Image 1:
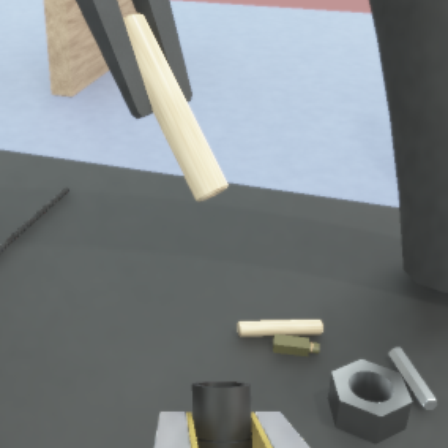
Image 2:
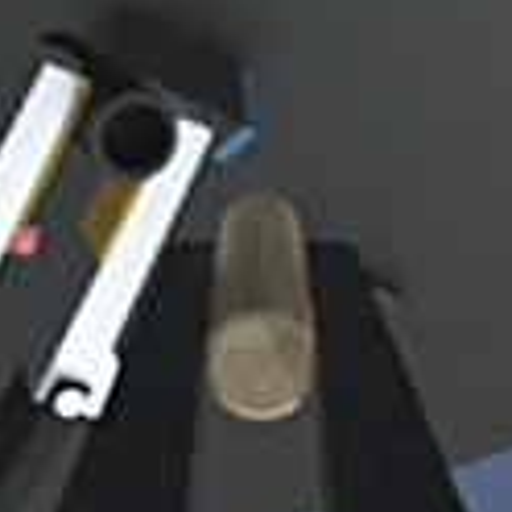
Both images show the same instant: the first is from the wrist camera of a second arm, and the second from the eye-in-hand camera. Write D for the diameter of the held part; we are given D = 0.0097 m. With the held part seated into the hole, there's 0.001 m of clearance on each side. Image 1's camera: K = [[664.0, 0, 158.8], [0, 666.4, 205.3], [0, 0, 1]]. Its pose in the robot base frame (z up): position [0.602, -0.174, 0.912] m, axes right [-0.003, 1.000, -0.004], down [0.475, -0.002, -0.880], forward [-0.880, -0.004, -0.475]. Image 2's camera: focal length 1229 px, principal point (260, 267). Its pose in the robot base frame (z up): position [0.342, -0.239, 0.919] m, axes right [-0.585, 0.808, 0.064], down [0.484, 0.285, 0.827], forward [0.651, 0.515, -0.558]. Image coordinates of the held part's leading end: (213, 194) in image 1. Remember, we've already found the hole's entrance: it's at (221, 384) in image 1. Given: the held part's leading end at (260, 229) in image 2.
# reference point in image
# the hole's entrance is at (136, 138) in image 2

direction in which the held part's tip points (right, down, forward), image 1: [0.43, 0.89, -0.11]
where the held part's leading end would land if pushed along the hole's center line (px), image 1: (215, 383)
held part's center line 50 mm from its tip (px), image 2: (260, 349)
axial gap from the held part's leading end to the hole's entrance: 4.99 cm
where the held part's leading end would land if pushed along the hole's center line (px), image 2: (134, 123)
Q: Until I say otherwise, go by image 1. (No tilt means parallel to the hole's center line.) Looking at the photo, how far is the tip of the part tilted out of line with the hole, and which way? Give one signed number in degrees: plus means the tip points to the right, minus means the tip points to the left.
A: 25°
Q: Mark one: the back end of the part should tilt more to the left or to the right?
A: right
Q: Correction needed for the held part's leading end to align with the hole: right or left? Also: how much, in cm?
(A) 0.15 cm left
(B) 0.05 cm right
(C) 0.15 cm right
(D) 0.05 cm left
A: C
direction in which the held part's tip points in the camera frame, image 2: [0.00, -0.24, 0.97]
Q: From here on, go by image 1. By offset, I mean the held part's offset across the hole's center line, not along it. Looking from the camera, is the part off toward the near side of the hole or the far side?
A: Far side
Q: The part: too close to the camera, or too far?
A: Too far
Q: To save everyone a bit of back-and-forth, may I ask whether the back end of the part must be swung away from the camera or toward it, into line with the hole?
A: Away
